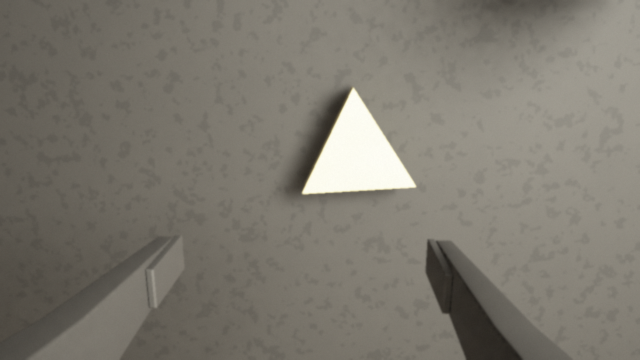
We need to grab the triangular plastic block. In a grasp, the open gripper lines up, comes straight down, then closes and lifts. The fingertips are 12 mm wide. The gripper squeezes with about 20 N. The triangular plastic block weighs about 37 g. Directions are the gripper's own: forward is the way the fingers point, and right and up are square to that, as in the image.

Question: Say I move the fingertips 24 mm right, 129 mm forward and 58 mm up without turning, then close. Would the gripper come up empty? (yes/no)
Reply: yes

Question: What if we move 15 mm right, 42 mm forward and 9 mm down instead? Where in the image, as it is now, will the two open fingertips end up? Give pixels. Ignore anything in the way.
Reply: [248, 233] and [441, 236]

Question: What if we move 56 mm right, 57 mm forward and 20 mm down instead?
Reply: [343, 244] and [523, 247]

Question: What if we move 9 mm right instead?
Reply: [209, 252] and [453, 255]

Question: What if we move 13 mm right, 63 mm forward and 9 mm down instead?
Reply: [252, 216] and [428, 219]
